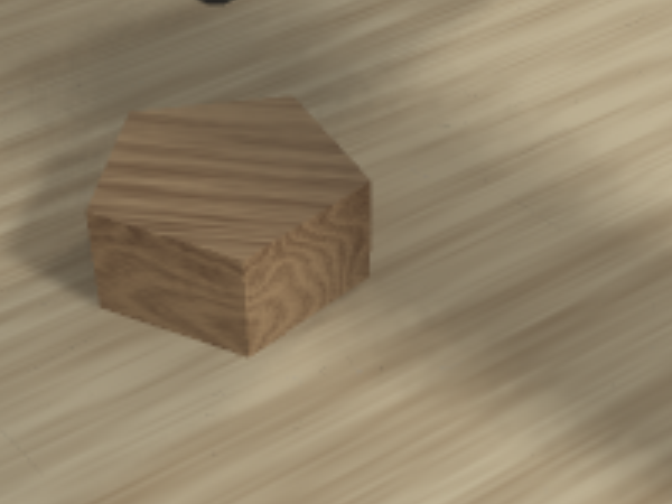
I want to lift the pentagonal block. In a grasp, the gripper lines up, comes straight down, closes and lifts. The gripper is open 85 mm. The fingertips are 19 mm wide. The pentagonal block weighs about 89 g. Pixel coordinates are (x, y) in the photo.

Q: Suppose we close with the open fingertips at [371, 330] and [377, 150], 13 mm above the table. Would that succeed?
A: No
